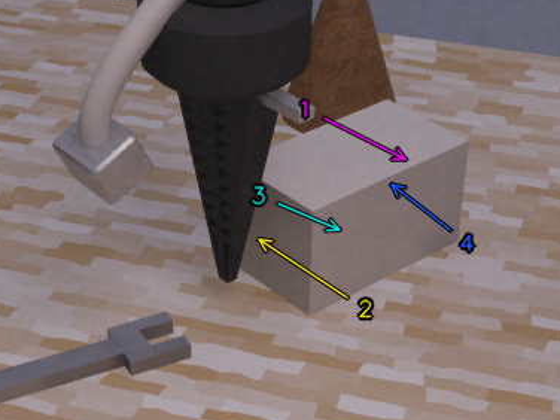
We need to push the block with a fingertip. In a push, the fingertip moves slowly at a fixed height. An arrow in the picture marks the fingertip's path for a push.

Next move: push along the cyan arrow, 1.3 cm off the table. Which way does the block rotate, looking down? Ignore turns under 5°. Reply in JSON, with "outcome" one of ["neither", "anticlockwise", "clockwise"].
{"outcome": "neither"}

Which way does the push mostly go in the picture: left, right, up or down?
right
